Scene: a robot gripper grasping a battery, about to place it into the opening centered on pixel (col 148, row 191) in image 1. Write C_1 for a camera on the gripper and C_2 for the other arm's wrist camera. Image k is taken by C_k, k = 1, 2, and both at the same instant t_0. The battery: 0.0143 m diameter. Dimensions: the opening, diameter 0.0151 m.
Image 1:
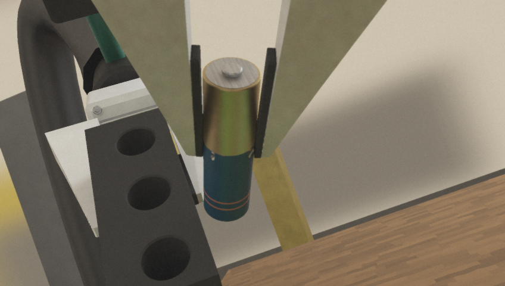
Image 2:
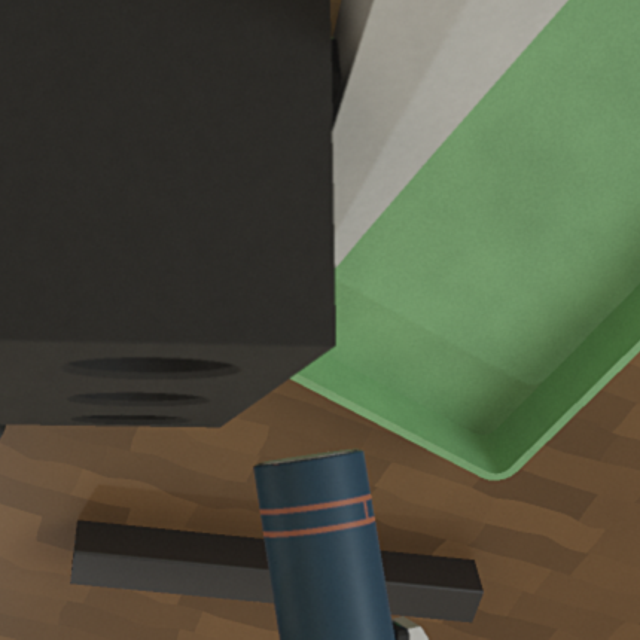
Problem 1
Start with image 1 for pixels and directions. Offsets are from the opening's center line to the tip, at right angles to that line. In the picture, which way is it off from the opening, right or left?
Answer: right

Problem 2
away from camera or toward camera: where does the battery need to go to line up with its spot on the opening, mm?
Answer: away from camera, 20.0 mm

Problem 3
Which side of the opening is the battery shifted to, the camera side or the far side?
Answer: The camera side, 20.0 mm.

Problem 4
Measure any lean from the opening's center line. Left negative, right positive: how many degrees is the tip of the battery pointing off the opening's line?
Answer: -9.0°
